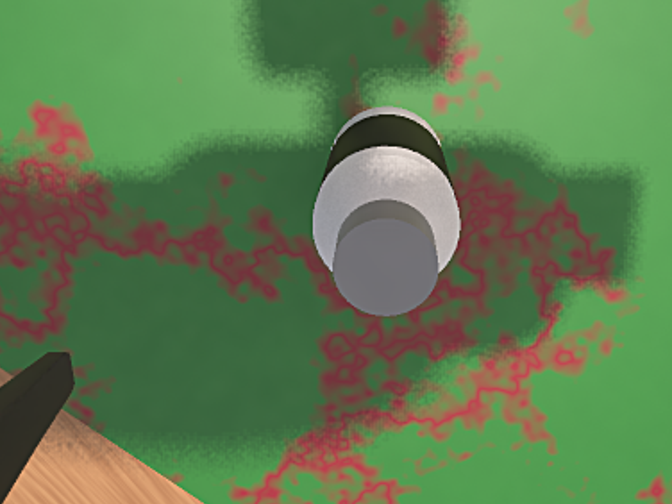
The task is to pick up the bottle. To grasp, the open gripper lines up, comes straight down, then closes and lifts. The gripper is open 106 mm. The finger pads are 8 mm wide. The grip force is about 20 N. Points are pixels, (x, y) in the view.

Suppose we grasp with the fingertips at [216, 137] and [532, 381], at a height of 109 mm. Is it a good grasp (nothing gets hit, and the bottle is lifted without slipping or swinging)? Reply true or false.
false
